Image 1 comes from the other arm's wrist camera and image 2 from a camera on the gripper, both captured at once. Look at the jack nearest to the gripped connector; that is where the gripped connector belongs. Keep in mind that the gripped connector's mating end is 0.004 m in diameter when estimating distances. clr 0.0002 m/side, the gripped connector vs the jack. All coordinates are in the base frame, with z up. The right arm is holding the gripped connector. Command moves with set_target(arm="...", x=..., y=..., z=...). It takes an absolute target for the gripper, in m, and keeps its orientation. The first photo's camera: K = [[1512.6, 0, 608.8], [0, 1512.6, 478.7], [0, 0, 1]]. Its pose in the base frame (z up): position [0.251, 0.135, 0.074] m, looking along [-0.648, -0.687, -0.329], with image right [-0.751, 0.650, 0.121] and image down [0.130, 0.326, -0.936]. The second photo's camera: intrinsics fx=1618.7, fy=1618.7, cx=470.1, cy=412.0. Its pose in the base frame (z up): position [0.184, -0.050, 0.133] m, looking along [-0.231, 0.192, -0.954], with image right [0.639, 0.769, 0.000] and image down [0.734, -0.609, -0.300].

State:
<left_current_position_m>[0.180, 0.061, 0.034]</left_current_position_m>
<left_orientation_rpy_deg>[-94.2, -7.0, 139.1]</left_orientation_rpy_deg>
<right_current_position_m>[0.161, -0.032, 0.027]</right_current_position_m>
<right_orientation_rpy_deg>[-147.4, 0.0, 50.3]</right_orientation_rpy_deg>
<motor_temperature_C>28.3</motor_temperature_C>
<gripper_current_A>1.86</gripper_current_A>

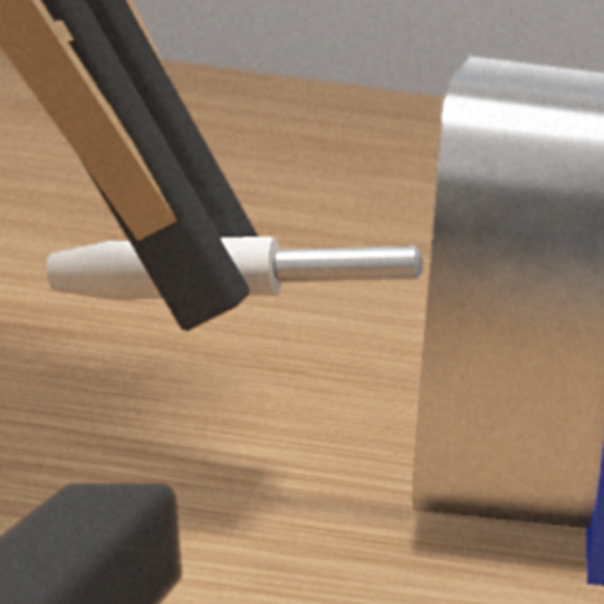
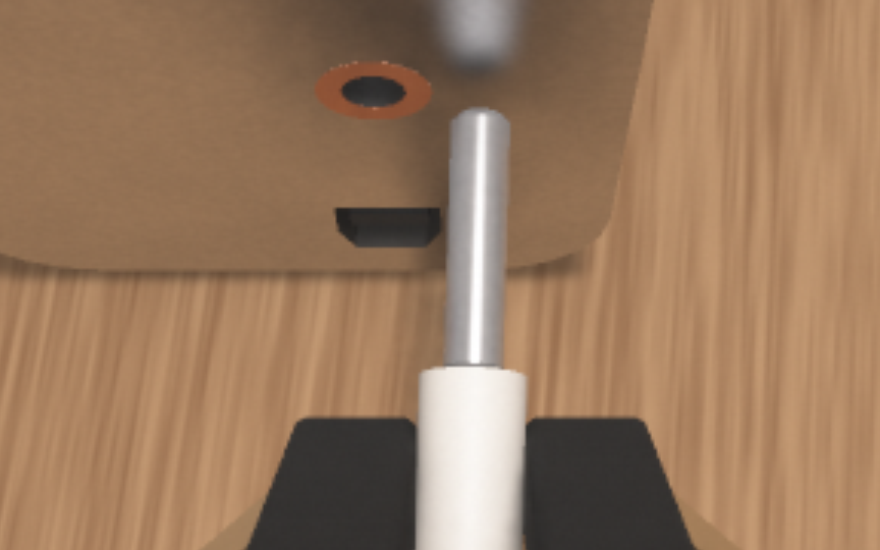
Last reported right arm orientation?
[-147.4, 0.0, 50.3]

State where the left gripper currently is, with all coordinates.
[0.180, 0.061, 0.034]
